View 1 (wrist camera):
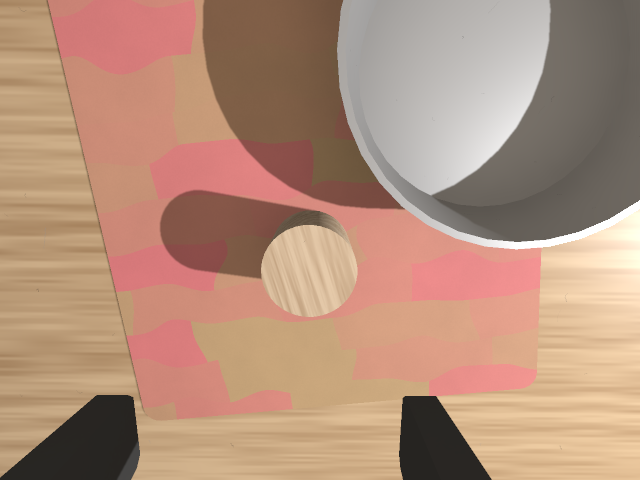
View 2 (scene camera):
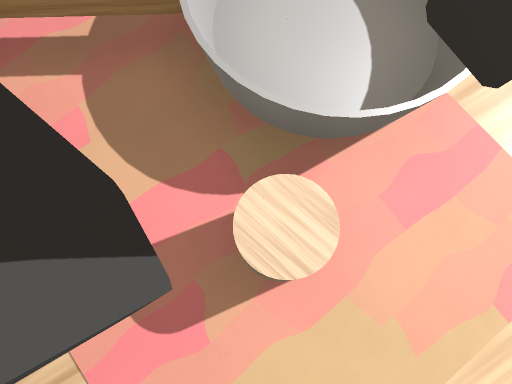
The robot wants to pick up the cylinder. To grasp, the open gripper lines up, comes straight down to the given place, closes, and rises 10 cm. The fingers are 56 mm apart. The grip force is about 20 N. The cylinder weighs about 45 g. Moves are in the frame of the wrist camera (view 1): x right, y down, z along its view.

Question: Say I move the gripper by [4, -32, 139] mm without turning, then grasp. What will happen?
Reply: It's held firmly, and lifts cleanly.

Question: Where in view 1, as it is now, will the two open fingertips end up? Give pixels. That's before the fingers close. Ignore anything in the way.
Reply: [260, 252] and [357, 252]

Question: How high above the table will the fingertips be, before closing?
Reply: 7 mm

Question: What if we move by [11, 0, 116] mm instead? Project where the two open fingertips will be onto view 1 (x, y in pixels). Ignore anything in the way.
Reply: [265, 316] and [373, 316]

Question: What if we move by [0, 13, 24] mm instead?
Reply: [178, 431] and [382, 432]

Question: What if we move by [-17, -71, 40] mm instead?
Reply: [142, 141] and [319, 142]

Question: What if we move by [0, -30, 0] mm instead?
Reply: [136, 283] and [400, 284]

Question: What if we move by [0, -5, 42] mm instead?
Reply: [200, 346] and [372, 347]

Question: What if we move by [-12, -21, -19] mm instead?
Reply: [6, 352] and [349, 353]
